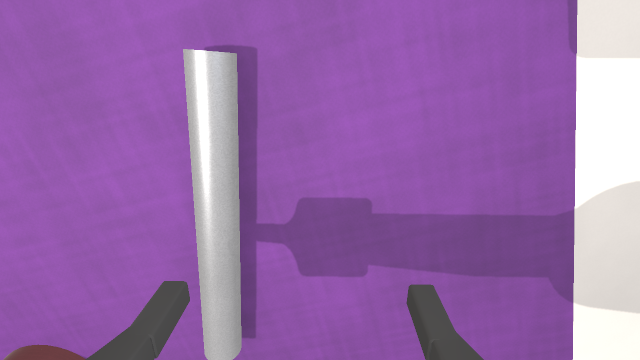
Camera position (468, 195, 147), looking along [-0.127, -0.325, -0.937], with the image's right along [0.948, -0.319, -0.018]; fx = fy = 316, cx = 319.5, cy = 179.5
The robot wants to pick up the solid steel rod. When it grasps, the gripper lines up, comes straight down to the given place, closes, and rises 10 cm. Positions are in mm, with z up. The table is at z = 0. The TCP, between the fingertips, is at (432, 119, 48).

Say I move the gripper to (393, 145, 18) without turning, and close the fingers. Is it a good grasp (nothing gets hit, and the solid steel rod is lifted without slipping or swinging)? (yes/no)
no

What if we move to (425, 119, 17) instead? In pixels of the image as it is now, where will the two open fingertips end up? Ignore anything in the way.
(202, 251) and (377, 253)
